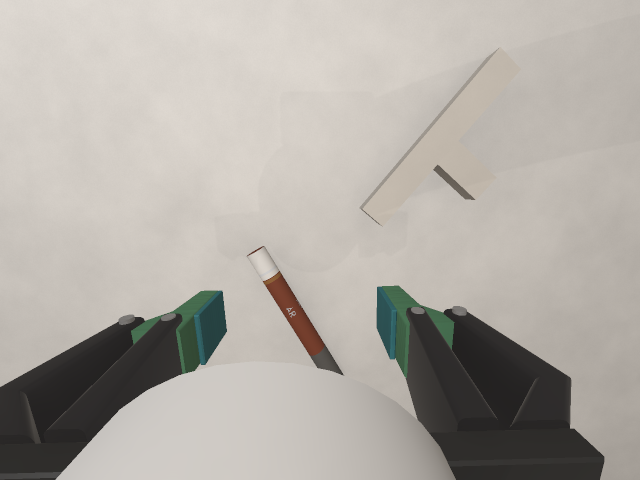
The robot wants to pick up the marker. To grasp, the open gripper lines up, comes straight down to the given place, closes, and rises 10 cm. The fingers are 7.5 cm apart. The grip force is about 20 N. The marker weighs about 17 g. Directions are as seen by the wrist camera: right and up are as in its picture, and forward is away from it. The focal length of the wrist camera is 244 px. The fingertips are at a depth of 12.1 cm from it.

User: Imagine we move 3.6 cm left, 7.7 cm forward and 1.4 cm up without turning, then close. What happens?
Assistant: It's held firmly, and lifts cleanly.

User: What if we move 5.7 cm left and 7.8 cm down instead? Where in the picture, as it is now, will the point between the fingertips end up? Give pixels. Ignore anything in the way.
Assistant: [184, 467]

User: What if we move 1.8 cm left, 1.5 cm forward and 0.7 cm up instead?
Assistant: [271, 287]

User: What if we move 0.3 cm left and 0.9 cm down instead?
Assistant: [295, 327]

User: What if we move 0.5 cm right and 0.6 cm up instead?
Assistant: [311, 297]
